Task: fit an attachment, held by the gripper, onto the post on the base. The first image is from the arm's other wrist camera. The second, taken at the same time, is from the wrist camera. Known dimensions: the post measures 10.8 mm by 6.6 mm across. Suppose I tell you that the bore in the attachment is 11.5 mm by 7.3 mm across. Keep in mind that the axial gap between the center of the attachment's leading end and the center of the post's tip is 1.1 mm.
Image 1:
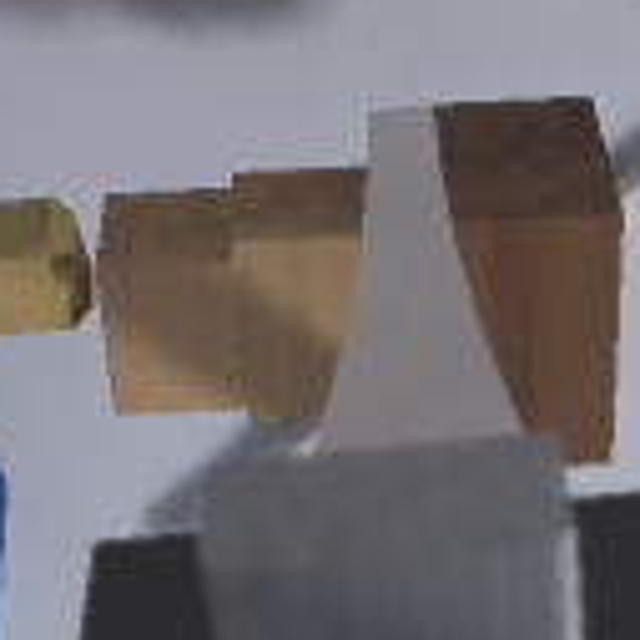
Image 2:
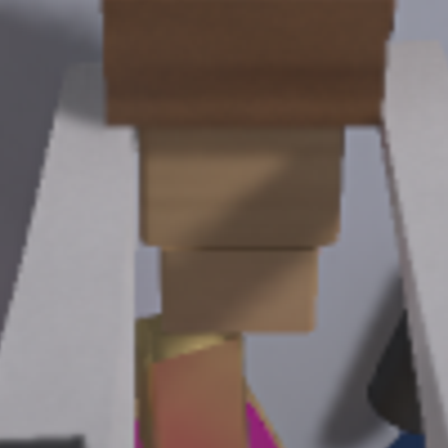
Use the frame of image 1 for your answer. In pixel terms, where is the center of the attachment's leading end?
[109, 305]
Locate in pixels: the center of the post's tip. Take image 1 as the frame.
[83, 262]
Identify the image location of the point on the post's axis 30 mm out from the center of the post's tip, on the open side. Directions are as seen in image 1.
[452, 229]
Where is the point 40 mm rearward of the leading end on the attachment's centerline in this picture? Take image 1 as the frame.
[589, 279]
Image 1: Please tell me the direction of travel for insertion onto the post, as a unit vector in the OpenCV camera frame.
[-0.99, 0.09, 0.05]
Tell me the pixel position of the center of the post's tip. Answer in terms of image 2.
[184, 317]
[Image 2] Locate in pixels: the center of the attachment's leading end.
[236, 297]
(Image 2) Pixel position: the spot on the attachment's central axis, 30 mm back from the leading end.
[241, 51]
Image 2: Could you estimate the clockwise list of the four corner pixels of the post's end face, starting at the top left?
[139, 316], [214, 293], [229, 318], [152, 342]
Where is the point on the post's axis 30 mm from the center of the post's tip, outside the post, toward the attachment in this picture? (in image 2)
[165, 77]
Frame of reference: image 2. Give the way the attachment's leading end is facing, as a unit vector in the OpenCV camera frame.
[0.00, 0.84, 0.54]
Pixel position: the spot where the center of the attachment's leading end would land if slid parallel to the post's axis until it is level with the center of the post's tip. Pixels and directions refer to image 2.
[237, 305]
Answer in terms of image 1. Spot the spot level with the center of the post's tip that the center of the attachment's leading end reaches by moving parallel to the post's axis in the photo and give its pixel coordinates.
[96, 306]
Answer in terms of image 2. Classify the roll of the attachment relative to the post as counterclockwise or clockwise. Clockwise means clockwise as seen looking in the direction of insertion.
Clockwise
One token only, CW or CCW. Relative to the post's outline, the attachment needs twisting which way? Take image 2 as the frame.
CCW
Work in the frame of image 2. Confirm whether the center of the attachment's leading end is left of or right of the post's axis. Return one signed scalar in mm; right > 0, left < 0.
5.5
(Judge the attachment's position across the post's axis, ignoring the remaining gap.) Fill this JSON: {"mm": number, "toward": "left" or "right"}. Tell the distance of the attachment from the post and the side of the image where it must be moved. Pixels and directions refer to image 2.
{"mm": 5.5, "toward": "left"}
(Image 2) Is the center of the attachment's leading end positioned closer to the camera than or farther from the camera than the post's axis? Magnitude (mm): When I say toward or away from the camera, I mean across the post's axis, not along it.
Farther, 1.3 mm
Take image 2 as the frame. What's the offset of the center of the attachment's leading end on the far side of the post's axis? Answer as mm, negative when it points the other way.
1.3
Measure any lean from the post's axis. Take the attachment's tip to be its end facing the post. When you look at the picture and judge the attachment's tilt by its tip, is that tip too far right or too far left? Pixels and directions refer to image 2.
The tip is too far left.
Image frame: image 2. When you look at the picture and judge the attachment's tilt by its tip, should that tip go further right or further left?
The tip should go further right.
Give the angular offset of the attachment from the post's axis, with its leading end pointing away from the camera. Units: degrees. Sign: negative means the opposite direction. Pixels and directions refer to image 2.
-1
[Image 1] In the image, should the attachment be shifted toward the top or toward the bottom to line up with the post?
Toward the top
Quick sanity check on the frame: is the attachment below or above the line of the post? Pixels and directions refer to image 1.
Below
